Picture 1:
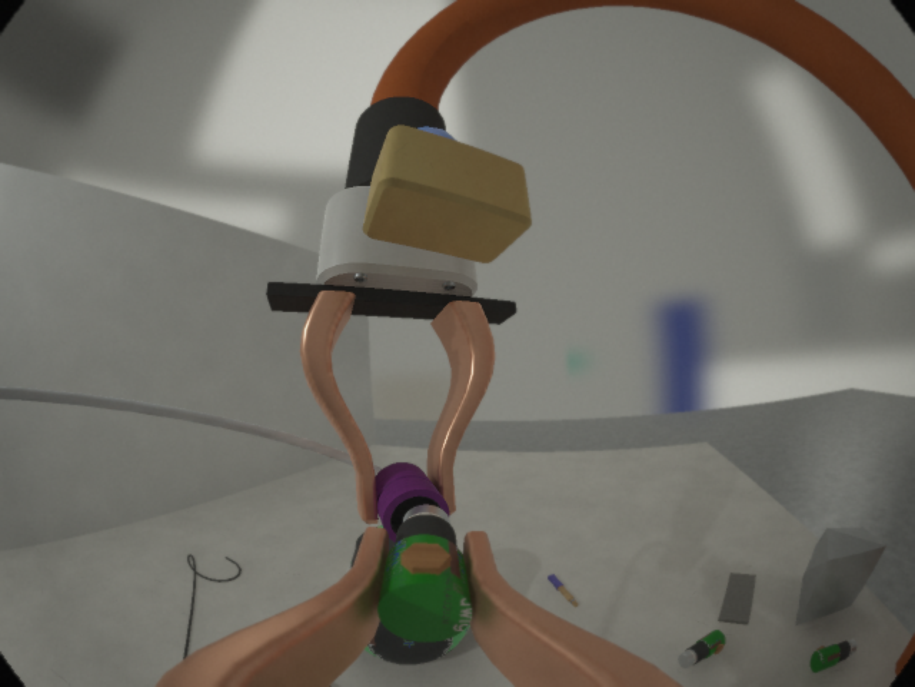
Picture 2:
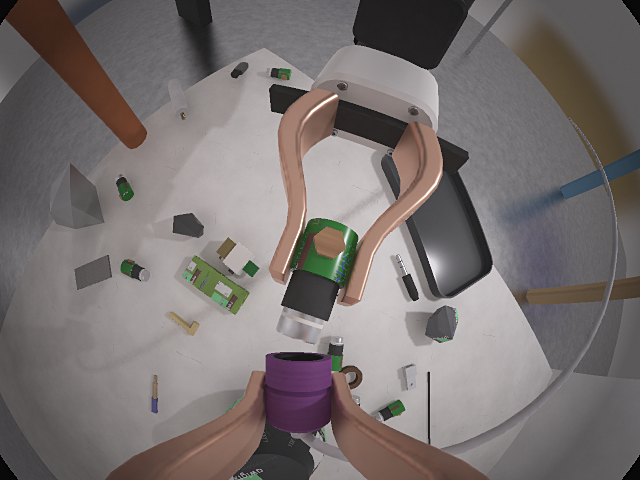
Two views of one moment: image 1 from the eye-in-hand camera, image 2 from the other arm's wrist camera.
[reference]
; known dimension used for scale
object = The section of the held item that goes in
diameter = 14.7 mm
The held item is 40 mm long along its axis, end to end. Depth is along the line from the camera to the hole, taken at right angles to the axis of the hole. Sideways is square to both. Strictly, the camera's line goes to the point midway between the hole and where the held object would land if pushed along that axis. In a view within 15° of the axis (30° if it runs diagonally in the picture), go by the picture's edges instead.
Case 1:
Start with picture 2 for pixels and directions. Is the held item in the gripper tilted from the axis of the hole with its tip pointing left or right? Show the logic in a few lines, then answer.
Tip at (295, 337)
30 mm back along its center line: (324, 256)
If it were straight, that would be at (298, 252)
The difference has a component of 26.0 px right
At about 2.8 px/mm, that's 26.0 / 2.8 = 9.3 mm
Its back end leans asin(9.3 / 30) = 18° that way, so its tip points left
Final answer: left
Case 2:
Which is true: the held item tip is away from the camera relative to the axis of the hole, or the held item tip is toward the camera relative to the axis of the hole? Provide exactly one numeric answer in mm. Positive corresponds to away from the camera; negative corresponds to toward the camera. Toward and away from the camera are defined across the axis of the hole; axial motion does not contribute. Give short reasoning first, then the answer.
Picture 2: tip at (295, 337), hole at (298, 356)
Picture 1: tip at (426, 523), hole at (416, 519)
Let g be the gap along the axis, d the offset away from picture 2's camera, and s the offset to the right in picture 2
s ≈ -1.1 mm
In picture 2 it looks 6.7 mm out along the axis: 0.99 g + 0.16 d = 6.7
In picture 1 it looks 2.7 mm out along the axis: 0.57 g + 0.75 d - 0.34 s = 2.7
Solving: g = 7.1 mm, d = -2.3 mm
Final answer: -2.3
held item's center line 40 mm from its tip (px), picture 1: (424, 615)
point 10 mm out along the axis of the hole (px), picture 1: (425, 535)
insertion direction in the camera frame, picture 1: [-0.37, -0.05, 0.93]
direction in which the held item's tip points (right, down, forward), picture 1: [-0.07, -0.03, 1.00]
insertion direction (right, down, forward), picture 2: [-0.01, 0.95, -0.32]
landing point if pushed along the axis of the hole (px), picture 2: (295, 357)
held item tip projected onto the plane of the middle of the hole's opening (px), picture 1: (420, 512)
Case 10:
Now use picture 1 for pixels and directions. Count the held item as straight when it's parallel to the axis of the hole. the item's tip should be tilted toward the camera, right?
yes
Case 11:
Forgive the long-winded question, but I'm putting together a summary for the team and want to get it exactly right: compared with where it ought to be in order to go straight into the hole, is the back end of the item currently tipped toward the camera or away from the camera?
Toward
